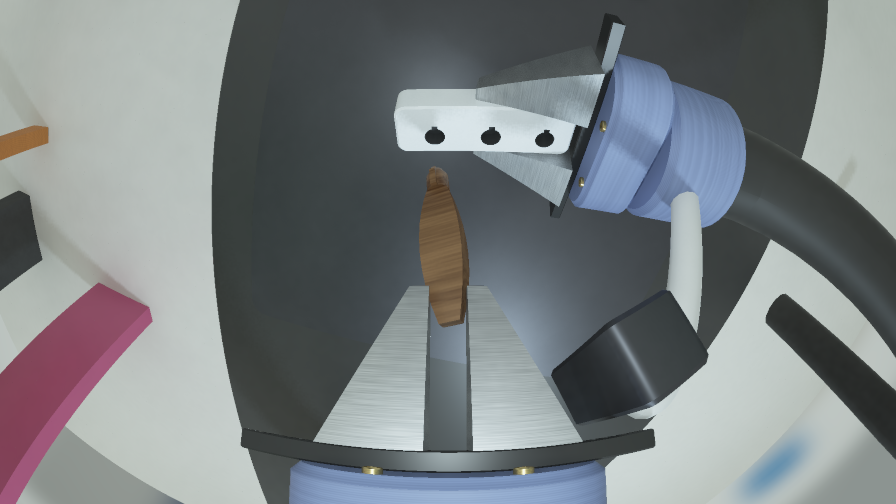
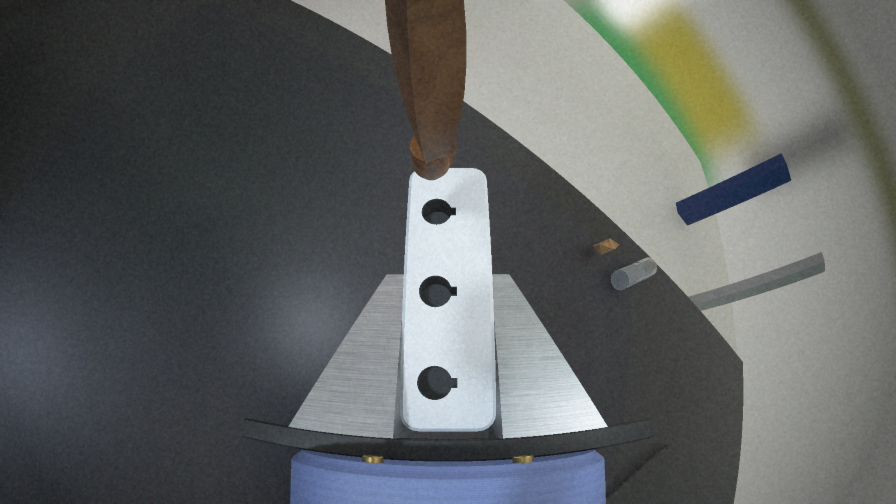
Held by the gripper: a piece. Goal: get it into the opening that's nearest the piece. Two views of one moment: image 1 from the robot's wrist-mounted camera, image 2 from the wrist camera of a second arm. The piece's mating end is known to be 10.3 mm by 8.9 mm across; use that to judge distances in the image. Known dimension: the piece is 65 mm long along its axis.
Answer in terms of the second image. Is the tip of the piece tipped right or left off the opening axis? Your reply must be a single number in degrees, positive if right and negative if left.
-0.1
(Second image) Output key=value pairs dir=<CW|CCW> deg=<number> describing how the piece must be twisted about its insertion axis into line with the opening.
dir=CW deg=19.8
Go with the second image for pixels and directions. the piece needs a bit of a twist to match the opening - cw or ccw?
cw
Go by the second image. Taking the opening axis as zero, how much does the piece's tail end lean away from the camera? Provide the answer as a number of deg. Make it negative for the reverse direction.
-5.0
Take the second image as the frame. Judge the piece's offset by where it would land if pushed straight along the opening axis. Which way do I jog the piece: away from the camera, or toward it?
away
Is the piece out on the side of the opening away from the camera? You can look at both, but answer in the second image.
No
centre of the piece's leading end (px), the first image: (436, 172)
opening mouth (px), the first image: (434, 136)
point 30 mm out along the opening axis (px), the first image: (432, 183)
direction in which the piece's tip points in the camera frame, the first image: [-0.09, -0.83, 0.55]
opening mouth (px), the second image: (436, 211)
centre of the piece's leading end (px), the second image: (431, 171)
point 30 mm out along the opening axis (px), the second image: (432, 149)
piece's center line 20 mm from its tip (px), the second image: (428, 120)
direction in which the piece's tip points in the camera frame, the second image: [-0.01, 0.30, 0.95]
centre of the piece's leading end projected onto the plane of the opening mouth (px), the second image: (434, 215)
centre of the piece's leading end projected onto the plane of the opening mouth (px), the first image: (437, 137)
